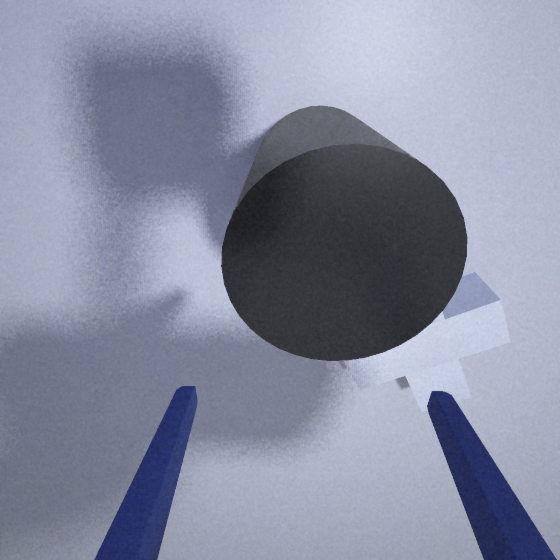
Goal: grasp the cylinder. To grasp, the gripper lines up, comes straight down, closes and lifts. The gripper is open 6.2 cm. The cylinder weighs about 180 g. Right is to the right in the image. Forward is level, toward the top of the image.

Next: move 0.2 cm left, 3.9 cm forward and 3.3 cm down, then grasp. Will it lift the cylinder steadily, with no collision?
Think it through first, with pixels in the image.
Open fingertips: (201, 214) and (414, 216)
Their height above the table: 5.7 cm
Way in: a finger hits the cylinder at (450, 273).
Answer: No

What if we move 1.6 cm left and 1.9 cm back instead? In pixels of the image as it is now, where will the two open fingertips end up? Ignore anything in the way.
(149, 436) and (360, 441)

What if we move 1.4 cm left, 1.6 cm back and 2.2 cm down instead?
(176, 376) and (356, 380)

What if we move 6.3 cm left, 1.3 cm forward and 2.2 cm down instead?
(2, 303) and (203, 306)

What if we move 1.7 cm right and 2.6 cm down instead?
(266, 333) and (455, 336)

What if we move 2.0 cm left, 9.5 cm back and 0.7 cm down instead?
(180, 537) and (327, 541)
